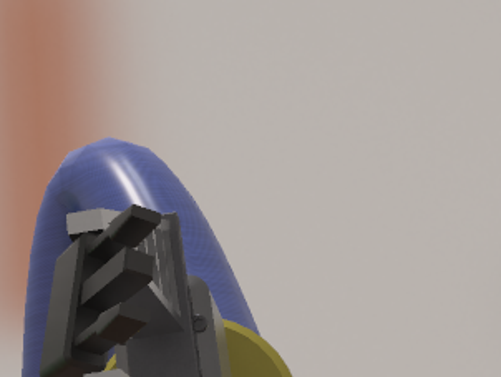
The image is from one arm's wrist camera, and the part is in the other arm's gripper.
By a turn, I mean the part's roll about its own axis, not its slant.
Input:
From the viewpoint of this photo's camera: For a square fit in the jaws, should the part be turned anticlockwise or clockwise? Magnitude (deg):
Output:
14 degrees anticlockwise
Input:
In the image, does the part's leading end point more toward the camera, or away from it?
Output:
toward
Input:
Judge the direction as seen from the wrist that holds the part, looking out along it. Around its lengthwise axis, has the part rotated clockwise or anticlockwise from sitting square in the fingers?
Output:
anticlockwise
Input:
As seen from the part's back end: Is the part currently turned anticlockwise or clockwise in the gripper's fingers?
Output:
anticlockwise
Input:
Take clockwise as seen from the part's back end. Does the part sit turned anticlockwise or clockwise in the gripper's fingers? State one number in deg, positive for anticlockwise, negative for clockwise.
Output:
14
